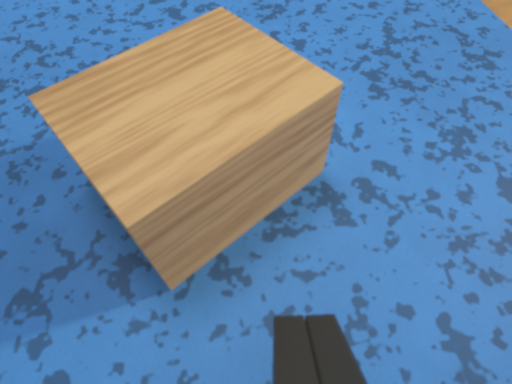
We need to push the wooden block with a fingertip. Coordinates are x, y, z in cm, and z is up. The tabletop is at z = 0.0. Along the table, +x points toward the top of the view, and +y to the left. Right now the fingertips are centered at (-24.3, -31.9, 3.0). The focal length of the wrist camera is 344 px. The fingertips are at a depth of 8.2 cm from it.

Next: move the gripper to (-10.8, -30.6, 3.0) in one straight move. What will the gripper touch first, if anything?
The wooden block
